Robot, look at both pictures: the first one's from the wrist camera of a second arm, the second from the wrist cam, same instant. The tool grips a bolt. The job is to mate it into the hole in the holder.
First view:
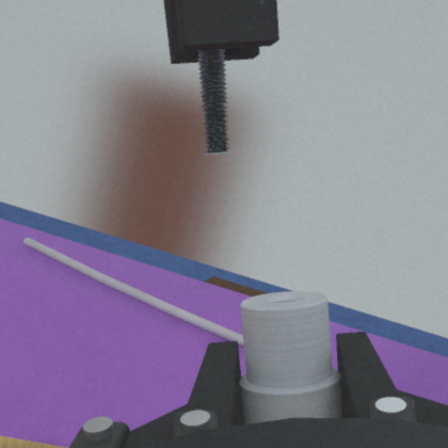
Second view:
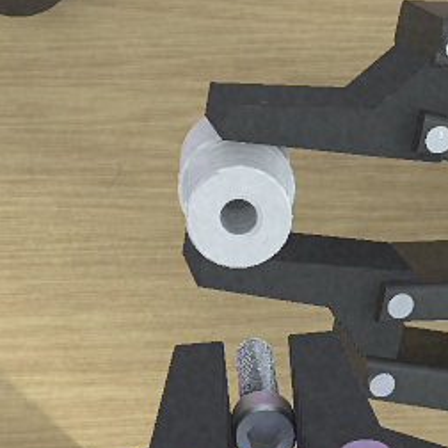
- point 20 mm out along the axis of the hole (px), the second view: (242, 263)
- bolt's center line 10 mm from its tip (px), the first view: (214, 97)
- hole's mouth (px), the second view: (238, 218)
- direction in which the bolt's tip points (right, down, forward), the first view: [0.06, 0.98, 0.18]
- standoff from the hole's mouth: 27.9 mm
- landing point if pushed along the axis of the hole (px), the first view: (231, 306)
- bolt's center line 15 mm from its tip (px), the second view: (260, 402)
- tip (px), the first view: (217, 154)
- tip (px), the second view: (253, 354)
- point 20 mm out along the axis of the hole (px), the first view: (275, 193)
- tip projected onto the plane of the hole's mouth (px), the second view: (247, 279)
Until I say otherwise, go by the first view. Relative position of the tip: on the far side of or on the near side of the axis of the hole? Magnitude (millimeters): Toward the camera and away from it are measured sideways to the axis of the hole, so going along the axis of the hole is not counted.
2.6 mm to the near side
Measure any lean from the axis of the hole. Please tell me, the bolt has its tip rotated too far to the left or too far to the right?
Too far to the left.
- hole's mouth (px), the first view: (283, 299)
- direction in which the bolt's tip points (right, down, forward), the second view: [-0.03, -0.31, 0.95]
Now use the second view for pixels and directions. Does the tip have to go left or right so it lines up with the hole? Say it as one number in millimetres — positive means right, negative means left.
-0.5
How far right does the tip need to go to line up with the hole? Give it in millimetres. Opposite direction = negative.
-0.5
